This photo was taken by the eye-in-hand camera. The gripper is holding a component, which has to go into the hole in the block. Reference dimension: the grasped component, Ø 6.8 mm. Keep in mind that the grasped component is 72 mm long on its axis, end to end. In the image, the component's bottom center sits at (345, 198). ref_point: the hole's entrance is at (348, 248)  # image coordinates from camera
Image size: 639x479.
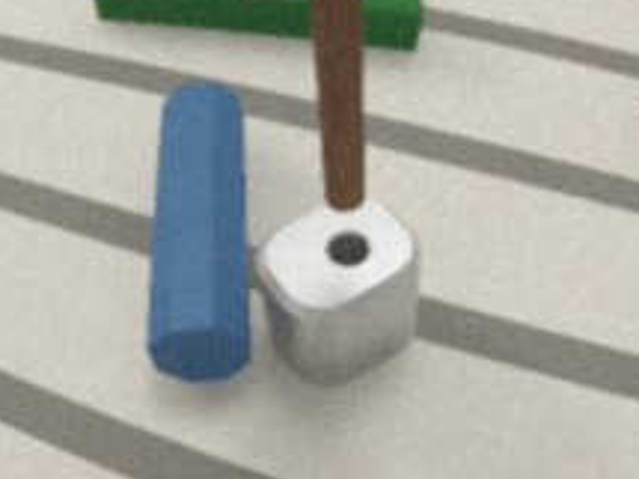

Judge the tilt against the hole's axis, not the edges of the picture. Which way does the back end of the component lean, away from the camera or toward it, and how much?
Toward the camera, 2 degrees.
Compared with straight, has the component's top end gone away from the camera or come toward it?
Toward
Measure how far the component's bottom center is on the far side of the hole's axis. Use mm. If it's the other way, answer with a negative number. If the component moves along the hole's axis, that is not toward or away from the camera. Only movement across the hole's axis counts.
-3.1
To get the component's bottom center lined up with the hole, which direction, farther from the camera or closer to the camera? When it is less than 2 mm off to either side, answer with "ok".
farther
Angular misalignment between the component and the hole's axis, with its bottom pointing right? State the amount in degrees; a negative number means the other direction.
0
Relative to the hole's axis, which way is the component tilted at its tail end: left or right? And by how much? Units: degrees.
0°
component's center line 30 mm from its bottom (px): (339, 62)
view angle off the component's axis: 39°
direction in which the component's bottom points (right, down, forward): [0.05, 0.61, 0.79]
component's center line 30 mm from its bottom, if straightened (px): (338, 56)
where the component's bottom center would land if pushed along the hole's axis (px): (347, 262)
